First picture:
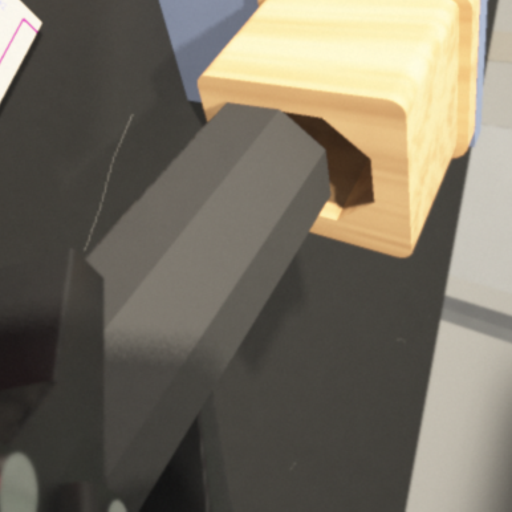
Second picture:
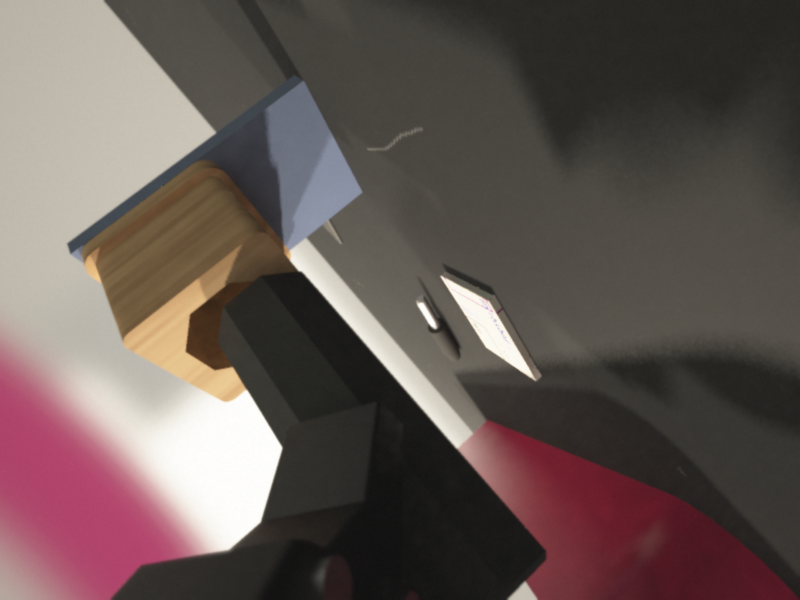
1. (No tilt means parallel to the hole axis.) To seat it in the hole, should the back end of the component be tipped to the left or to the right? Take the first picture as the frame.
right

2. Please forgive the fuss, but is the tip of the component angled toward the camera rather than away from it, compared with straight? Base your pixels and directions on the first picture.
No

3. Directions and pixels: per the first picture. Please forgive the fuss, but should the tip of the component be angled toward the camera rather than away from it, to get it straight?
Yes

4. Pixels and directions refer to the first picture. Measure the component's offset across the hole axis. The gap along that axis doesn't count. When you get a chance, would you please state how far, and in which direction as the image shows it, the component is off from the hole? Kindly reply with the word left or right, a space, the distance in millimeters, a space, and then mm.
left 6 mm

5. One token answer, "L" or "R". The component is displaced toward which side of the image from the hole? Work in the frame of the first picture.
L

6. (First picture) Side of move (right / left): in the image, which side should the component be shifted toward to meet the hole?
Right

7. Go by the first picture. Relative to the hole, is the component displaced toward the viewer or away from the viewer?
Away from the viewer
